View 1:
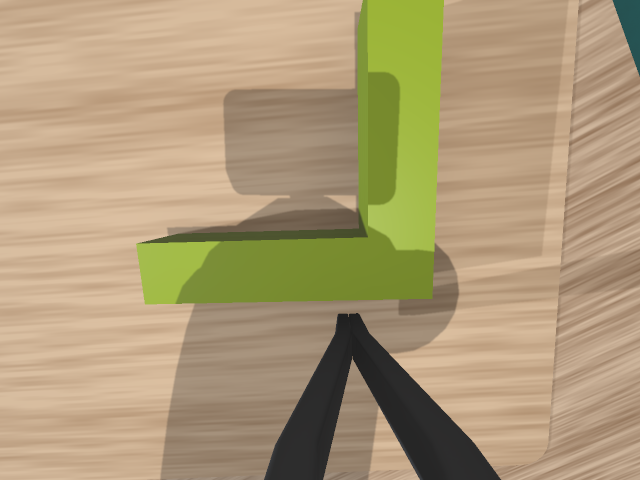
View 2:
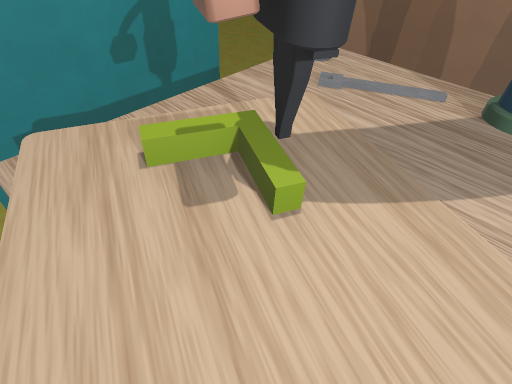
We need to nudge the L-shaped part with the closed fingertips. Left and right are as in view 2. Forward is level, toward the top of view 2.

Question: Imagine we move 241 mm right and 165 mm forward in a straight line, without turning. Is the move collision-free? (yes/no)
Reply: yes
